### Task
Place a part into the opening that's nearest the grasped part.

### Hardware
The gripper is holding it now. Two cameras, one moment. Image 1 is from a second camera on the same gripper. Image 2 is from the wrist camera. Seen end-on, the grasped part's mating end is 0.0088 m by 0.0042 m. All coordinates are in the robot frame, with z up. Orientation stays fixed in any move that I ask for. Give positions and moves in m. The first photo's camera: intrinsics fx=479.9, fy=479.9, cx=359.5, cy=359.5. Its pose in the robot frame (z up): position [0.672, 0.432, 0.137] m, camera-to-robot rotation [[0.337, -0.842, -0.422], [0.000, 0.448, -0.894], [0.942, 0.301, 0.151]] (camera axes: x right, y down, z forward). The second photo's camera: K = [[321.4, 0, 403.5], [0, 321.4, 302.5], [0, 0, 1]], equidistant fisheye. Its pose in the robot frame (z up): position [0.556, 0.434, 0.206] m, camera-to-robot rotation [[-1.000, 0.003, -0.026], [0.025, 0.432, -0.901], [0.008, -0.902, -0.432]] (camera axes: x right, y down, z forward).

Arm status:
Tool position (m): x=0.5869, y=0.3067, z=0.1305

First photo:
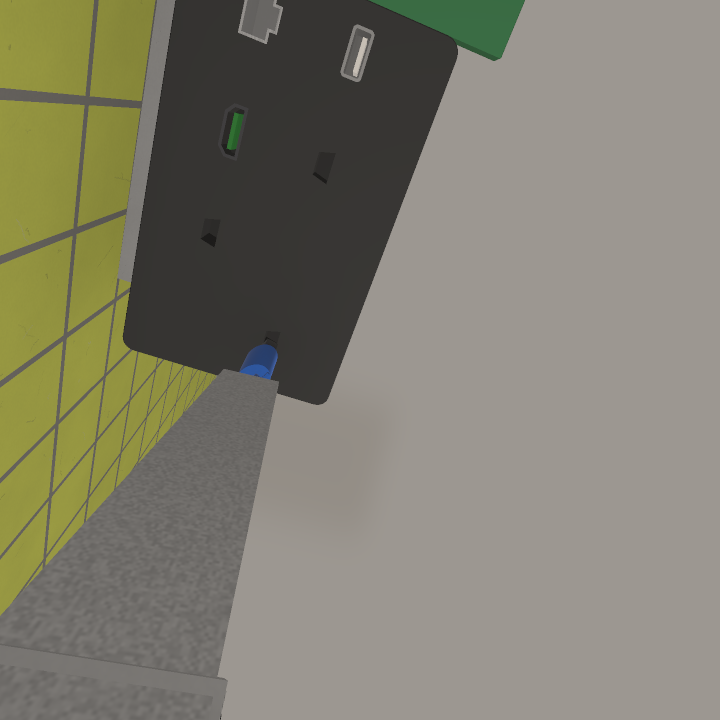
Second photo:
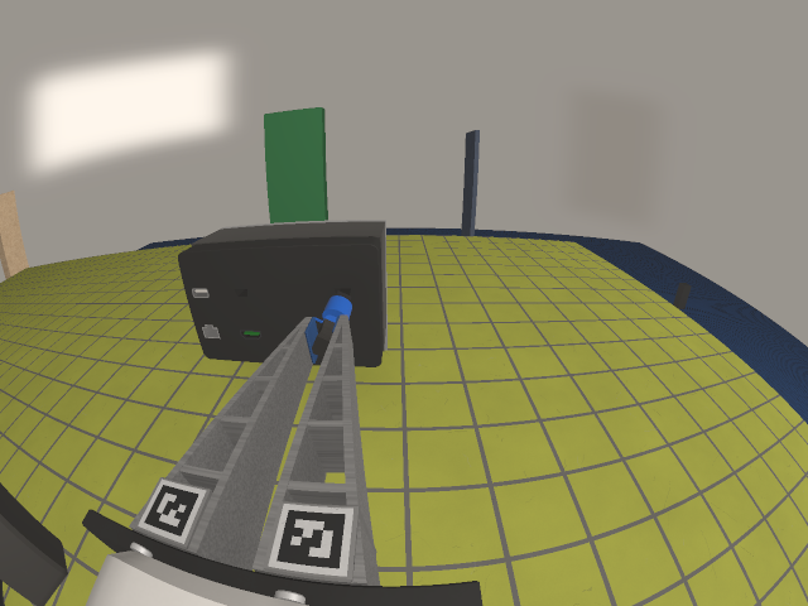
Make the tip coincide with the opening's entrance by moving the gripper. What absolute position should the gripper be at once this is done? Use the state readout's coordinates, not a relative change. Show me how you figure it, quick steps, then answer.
Now at x=0.5869, y=0.3067, z=0.1305
Move by x=0.0011, y=-0.0038, z=0.0007
x: 0.5869 + 0.0011 = 0.5880
y: 0.3067 - 0.0038 = 0.3029
z: 0.1305 + 0.0007 = 0.1312
Answer: x=0.5880, y=0.3029, z=0.1312

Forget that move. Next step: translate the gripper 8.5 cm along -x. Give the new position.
x=0.5019, y=0.3067, z=0.1305
